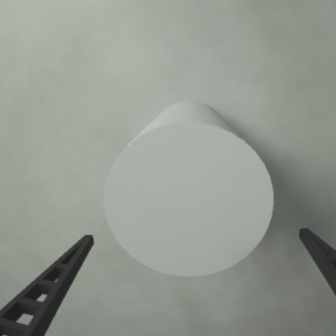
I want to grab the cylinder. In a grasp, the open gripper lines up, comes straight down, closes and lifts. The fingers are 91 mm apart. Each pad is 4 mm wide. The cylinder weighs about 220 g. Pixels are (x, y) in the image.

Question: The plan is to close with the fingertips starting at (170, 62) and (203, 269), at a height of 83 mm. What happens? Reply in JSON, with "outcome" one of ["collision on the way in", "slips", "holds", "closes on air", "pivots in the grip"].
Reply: {"outcome": "holds"}
